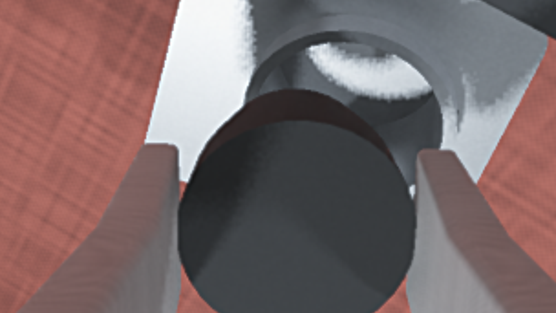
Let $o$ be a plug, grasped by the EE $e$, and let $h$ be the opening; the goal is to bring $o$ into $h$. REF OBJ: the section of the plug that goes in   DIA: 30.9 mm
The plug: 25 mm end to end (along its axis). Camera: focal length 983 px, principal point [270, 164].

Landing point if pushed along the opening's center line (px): [302, 130]
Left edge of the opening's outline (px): [254, 106]
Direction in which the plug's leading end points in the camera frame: [0.01, -0.38, 0.93]
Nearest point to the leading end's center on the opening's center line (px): [340, 161]
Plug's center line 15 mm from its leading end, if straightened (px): [278, 223]
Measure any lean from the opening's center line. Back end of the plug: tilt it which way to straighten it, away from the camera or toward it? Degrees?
Away from the camera, 14.6°
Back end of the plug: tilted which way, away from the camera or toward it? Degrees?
Toward the camera, 14.6°
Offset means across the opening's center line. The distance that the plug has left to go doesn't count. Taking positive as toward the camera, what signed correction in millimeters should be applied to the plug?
+2.6 mm
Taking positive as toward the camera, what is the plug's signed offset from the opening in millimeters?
-2.6 mm
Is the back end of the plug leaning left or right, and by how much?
Right, 6.9°
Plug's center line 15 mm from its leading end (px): [295, 204]
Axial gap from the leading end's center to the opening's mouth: 10.0 mm
